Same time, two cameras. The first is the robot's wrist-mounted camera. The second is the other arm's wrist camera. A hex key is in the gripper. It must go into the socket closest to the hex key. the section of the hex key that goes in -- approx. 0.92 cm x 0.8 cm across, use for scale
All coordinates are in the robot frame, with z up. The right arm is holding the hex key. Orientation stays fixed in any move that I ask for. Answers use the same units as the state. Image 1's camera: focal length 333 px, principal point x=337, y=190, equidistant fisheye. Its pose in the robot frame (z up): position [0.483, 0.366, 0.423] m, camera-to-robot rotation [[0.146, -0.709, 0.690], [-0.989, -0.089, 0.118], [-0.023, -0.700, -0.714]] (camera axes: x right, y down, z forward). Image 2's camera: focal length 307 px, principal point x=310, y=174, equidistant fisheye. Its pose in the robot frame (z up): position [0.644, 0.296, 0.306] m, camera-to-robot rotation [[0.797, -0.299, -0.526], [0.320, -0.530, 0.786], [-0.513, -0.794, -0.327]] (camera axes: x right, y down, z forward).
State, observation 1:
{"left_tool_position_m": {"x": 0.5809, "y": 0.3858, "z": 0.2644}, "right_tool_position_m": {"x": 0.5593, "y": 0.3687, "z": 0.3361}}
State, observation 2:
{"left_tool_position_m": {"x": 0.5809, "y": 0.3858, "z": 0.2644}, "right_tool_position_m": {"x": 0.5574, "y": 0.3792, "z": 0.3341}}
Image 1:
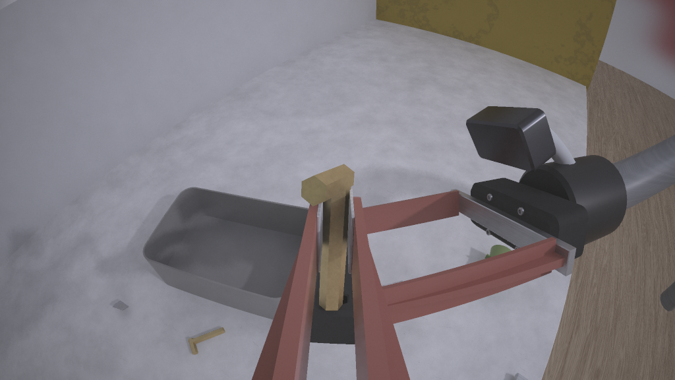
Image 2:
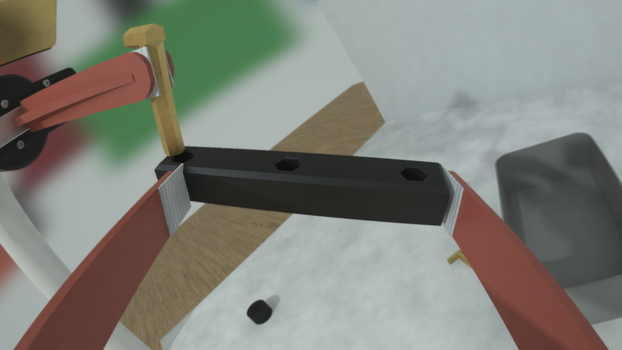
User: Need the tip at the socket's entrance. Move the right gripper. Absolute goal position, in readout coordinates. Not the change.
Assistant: {"x": 0.5626, "y": 0.3776, "z": 0.3308}
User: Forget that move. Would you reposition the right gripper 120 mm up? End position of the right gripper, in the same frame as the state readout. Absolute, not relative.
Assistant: {"x": 0.5574, "y": 0.3792, "z": 0.4541}
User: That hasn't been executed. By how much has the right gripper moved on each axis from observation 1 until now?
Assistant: {"x": -0.0019, "y": 0.0105, "z": -0.0020}
